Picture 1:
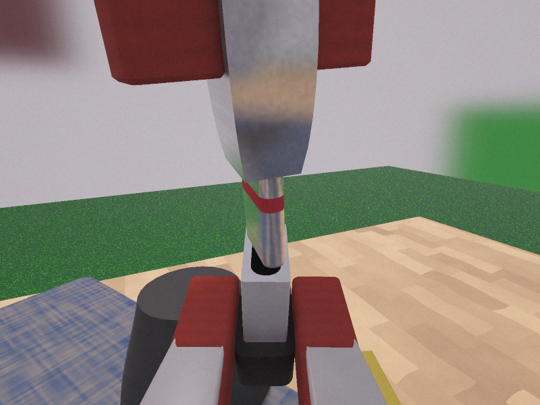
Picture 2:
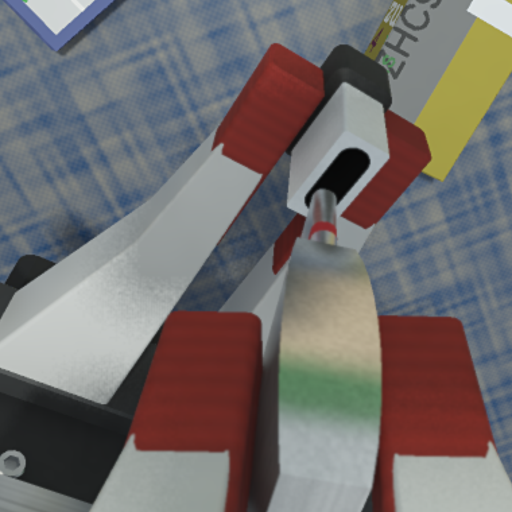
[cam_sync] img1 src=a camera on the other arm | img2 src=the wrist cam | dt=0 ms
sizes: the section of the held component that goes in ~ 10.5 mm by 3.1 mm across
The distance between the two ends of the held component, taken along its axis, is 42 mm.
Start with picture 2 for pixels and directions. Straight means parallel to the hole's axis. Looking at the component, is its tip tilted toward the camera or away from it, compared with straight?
away
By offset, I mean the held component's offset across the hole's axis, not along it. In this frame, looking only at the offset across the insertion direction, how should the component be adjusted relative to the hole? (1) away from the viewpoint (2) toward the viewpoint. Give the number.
2
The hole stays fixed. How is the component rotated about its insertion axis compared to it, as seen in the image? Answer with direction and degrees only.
counterclockwise 19 degrees
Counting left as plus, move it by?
-3 mm
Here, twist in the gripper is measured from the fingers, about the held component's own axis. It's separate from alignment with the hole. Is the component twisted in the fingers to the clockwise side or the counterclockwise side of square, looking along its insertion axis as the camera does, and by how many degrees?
the clockwise side, 13 degrees
